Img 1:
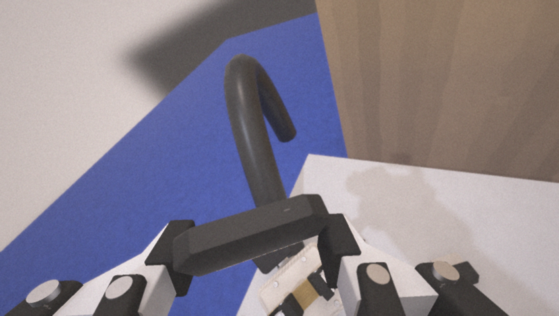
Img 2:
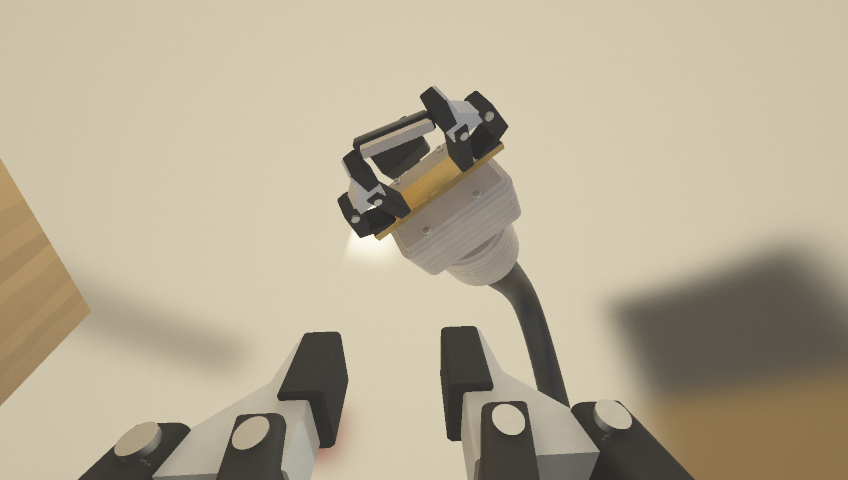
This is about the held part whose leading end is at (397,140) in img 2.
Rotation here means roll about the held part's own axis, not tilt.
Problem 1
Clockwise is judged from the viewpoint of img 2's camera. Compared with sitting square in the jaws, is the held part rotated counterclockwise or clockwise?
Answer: Clockwise
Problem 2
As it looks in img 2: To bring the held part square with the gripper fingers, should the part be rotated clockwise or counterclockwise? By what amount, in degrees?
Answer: 16 degrees counterclockwise
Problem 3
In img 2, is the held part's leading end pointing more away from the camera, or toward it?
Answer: Toward
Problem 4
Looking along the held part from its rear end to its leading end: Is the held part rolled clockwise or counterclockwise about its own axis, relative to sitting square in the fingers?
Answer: Counterclockwise
